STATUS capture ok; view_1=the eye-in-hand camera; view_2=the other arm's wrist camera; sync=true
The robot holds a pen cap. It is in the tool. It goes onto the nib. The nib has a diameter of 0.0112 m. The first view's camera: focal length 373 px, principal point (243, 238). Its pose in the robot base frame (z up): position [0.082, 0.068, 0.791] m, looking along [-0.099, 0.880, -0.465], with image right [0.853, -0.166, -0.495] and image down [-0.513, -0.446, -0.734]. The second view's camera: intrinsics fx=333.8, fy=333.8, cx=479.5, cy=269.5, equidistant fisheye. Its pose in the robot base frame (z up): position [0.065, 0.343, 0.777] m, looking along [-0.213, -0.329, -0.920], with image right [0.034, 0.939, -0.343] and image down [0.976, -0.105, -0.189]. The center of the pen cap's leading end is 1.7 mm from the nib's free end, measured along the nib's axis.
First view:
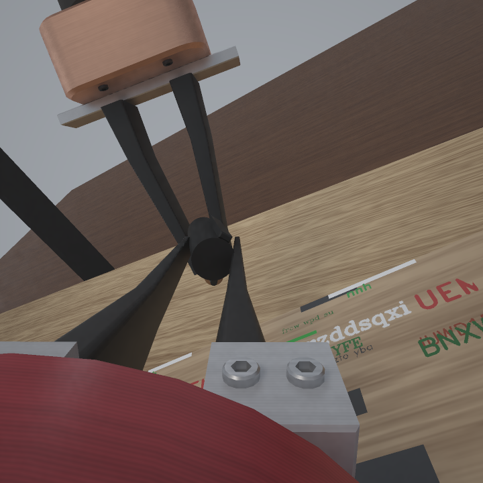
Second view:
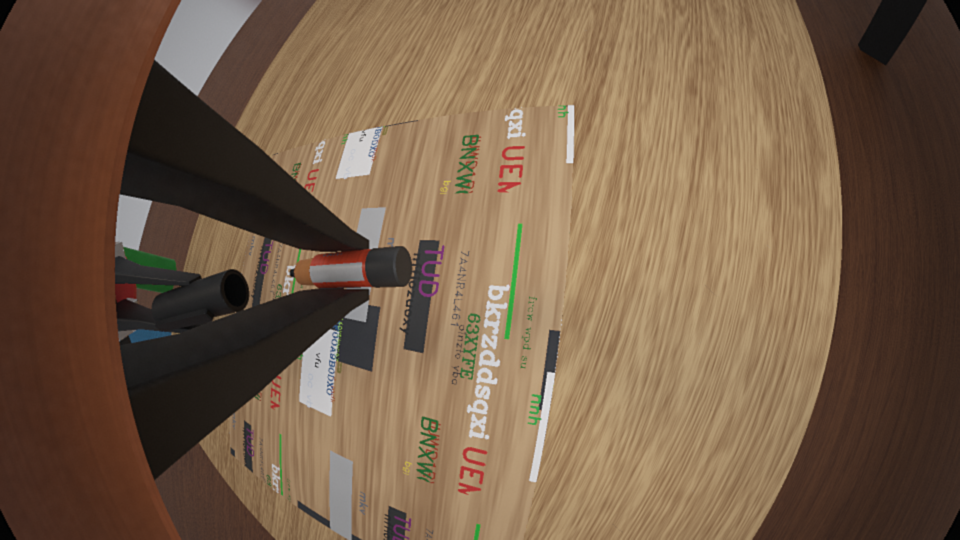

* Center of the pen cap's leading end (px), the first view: (203, 232)
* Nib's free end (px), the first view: (213, 283)
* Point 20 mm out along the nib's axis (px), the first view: (214, 303)
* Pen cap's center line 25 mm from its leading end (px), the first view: (207, 242)
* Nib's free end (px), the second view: (292, 273)
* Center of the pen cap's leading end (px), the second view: (235, 290)
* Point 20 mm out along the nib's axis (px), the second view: (262, 275)
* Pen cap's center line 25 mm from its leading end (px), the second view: (197, 300)
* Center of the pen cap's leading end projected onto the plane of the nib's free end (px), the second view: (238, 290)
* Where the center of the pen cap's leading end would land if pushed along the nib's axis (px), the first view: (203, 231)
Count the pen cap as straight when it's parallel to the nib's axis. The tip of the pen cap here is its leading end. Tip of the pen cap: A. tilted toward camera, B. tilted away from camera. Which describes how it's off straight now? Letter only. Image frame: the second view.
B
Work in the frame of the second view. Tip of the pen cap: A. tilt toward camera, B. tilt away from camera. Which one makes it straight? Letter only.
A
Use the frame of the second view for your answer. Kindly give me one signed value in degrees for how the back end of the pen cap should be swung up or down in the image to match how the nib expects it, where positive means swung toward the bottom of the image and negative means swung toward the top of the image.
-9°
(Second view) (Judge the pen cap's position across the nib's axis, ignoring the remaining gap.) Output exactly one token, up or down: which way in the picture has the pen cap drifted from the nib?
down
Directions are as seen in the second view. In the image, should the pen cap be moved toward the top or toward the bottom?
Top
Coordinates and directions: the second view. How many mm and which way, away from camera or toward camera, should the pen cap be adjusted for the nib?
29 mm away from the camera.
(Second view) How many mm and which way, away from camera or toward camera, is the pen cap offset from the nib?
29 mm toward the camera.
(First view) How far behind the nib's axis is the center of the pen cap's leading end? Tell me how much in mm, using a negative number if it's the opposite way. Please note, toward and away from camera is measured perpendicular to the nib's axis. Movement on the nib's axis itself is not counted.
-29
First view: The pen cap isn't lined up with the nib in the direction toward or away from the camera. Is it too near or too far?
Too near
